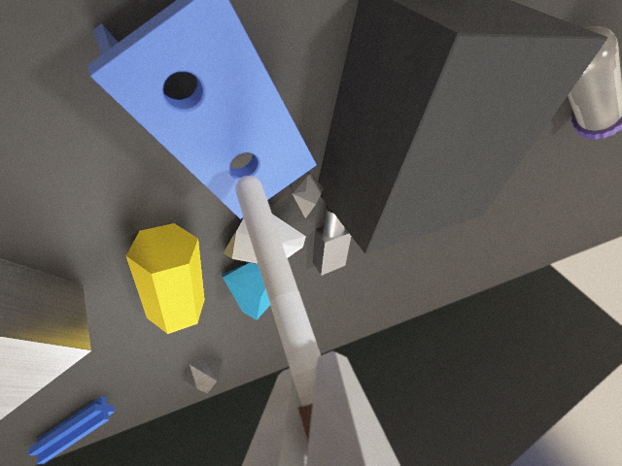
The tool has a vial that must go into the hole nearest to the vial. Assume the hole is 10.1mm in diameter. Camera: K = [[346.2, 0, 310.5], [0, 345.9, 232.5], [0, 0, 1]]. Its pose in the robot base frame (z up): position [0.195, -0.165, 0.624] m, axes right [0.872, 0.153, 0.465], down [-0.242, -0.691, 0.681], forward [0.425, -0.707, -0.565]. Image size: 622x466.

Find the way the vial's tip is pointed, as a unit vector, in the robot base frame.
[0.07, 0.31, -0.95]
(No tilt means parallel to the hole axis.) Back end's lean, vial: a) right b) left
b
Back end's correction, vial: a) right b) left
a
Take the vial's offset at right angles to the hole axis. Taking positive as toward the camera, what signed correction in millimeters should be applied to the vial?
-2 mm
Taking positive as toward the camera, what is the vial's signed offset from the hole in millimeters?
+2 mm
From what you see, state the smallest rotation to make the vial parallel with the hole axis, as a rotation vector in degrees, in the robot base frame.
[-18, 4, 0]
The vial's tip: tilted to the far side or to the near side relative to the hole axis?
Near side
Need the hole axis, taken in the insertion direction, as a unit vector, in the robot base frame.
[0.00, 0.00, -1.00]
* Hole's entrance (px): x=244, y=166
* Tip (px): x=245, y=178
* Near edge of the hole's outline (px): x=238, y=155
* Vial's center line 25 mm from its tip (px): x=268, y=248
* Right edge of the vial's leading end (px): x=251, y=176
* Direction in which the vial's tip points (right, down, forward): [-0.33, -0.88, 0.35]
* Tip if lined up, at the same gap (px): x=253, y=179
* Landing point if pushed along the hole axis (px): x=237, y=164
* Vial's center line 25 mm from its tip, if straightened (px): x=277, y=231
